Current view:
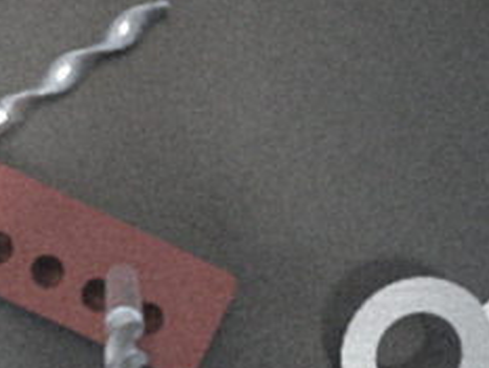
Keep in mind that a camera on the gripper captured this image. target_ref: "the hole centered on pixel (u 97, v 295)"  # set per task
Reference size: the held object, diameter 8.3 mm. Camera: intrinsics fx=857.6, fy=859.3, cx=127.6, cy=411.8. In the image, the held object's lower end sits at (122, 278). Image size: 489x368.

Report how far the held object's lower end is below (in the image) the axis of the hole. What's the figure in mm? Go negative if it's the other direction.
-4.3
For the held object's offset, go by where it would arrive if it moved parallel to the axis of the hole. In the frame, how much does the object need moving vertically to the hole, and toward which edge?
4.3 mm, toward the bottom edge
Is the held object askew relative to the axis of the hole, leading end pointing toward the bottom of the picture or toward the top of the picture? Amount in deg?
Up, 11°
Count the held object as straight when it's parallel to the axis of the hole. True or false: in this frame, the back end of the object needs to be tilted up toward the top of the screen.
True
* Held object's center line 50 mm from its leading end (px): (124, 335)
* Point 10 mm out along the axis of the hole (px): (96, 298)
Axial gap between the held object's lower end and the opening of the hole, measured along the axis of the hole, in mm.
Hard to tell from nearly end-on: about 0 to 12 mm. A side view would settle it.
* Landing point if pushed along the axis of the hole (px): (122, 278)
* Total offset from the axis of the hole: 7.8 mm
